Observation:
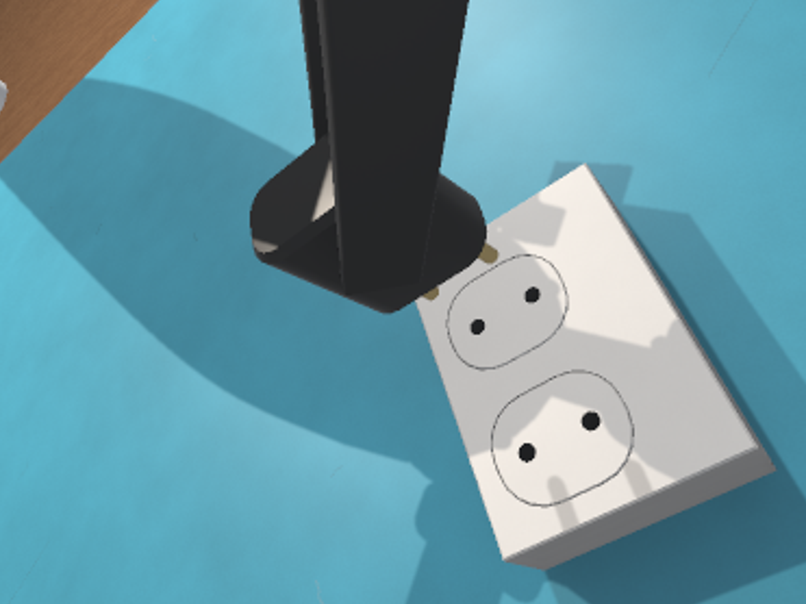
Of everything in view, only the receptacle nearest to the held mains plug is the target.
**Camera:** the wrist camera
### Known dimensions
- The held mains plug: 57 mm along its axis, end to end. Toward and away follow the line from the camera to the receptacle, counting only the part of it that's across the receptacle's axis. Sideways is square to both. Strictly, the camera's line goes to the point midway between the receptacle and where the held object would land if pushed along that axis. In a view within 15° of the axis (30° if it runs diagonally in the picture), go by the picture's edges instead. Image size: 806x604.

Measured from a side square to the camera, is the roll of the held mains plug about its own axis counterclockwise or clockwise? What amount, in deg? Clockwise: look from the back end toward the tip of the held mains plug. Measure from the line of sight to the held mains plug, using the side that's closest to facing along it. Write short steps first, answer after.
Across its tip, its midline runs from (427, 297) to (498, 252)
Square to the camera, that would run from (440, 314) to (484, 235)
So it's rolled about 36° clockwise
=> clockwise, 36°
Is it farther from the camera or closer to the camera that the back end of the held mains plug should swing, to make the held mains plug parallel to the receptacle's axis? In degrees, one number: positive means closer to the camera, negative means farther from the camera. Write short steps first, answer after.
If it were straight, the held mains plug would be seen about 38° from end-on
It's seen about 39° from end-on
Its back end leans 39 - 38 = 1° farther from the camera, so its tip points closer to the camera
=> 1
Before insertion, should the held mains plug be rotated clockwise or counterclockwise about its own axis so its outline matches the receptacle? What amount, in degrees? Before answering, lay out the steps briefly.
Across its tip, its midline runs from (427, 297) to (498, 252)
Matched to the receptacle, that would run from (428, 299) to (497, 250)
So it's rolled about 4° clockwise
=> counterclockwise, 4°
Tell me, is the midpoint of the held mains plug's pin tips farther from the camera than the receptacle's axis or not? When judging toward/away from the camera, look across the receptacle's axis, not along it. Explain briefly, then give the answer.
Tip at (462, 275), receptacle at (504, 311)
Gap along the axis ≈ 33.0 mm
Pushed straight in, it lands at (516, 319)
Its miss has a component of 14.2 px closer to the camera
Scale that way ≈ 2.92 px/mm
Offset = 14.2 / 2.92 = 4.9 mm
=> no
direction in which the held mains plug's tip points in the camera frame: [0.63, 0.32, 0.71]
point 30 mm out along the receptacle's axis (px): (455, 271)
